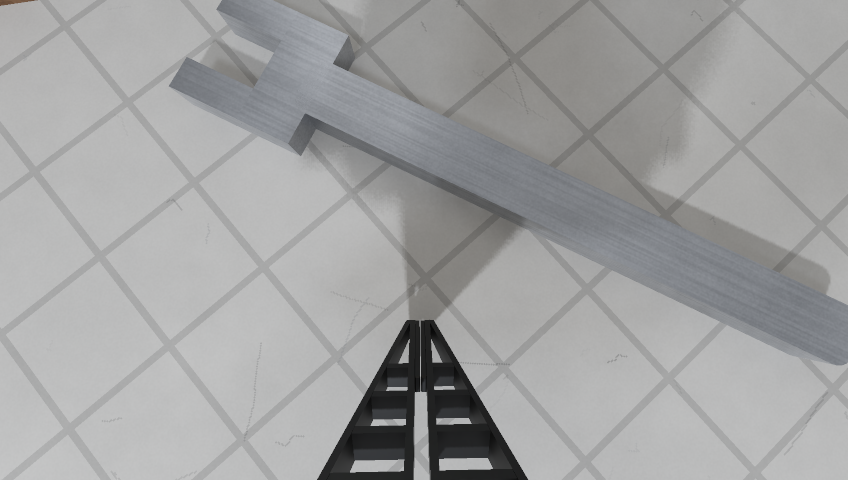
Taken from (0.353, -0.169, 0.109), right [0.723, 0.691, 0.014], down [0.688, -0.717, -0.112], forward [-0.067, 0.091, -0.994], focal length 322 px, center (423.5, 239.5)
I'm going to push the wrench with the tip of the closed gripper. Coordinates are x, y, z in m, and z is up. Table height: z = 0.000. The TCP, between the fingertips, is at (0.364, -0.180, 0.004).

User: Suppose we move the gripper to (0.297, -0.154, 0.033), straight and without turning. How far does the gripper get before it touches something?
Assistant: All the way

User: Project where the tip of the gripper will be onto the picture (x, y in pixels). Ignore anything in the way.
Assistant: (298, 78)

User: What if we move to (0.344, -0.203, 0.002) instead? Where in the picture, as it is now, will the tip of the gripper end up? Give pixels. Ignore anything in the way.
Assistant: (326, 331)
